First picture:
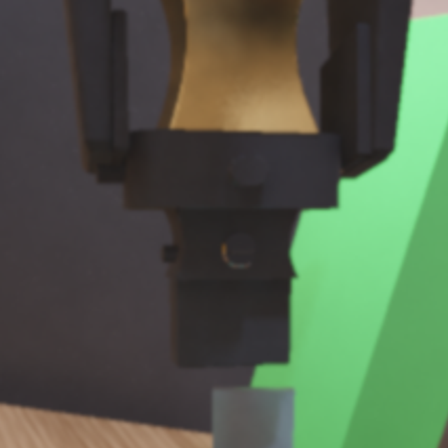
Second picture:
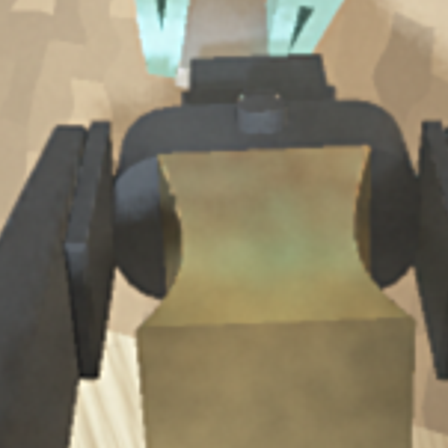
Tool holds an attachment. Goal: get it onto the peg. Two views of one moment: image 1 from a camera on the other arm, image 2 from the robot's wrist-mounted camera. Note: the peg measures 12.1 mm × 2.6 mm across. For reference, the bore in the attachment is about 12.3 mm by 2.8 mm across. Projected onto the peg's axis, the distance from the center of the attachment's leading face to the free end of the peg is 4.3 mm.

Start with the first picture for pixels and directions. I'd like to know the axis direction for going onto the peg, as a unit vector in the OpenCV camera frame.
[-0.01, 0.98, 0.18]

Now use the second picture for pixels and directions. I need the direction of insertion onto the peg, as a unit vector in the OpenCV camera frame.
[0.00, -0.36, 0.93]

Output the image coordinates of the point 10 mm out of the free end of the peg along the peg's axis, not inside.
(222, 122)

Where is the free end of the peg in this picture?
(223, 84)

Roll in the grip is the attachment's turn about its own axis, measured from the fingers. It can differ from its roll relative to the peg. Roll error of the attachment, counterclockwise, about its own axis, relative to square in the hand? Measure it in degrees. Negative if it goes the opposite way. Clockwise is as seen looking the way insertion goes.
2.2

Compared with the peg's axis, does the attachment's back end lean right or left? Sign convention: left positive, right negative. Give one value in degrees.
-0.7

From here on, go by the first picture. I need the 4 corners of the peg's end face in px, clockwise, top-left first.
(212, 386), (293, 387), (295, 390), (212, 389)

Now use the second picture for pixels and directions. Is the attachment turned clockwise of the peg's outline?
No.

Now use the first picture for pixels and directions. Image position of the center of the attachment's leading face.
(229, 363)

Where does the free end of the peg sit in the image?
(253, 388)

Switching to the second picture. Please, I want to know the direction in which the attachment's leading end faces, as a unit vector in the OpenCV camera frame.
[-0.01, -0.36, 0.93]

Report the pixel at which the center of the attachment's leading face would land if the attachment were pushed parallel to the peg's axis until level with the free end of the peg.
(256, 63)

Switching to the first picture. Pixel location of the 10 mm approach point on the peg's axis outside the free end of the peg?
(254, 320)

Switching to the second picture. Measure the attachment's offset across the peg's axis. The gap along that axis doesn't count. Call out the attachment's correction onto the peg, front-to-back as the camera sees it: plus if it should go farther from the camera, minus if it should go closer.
+2.9 mm

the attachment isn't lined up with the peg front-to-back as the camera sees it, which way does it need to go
back, away from the camera

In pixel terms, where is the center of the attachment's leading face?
(256, 78)

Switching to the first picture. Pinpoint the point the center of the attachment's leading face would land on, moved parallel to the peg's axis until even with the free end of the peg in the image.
(229, 392)

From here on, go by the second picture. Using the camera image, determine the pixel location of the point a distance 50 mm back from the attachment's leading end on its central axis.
(275, 378)

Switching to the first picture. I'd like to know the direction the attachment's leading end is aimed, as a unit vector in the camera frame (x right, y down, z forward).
[0.00, 0.98, 0.19]

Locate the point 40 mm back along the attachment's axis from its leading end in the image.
(230, 66)

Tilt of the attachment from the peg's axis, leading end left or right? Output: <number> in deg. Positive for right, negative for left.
0.6
